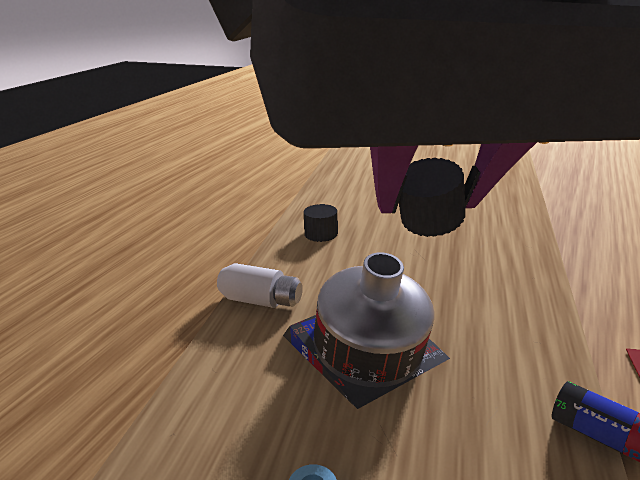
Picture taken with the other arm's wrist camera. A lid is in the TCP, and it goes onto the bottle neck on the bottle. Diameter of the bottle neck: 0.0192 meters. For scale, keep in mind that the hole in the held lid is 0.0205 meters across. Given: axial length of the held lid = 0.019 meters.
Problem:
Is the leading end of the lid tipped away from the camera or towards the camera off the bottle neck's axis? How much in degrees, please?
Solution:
8° away
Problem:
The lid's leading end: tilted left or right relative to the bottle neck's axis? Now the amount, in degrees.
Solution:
15° right
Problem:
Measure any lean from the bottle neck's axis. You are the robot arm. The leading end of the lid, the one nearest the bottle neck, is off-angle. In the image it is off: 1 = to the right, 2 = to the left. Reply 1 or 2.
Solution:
1
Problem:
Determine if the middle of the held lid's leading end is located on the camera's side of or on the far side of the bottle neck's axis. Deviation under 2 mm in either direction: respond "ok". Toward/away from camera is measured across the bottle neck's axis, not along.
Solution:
Camera's side
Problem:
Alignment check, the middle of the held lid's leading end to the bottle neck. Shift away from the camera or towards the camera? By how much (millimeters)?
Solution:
11.5 mm away
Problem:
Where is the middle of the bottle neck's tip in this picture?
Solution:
(383, 264)
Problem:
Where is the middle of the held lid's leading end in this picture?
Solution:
(432, 215)
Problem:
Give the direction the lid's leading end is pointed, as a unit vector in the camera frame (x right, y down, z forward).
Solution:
[0.21, 0.74, 0.64]
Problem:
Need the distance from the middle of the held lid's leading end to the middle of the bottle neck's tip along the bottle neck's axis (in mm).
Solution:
39.6
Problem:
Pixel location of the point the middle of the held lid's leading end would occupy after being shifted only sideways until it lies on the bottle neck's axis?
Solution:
(397, 193)
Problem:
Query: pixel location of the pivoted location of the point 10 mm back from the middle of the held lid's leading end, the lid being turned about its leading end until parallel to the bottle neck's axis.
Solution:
(438, 194)
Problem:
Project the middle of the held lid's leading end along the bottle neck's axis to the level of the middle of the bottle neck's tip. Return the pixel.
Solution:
(414, 288)
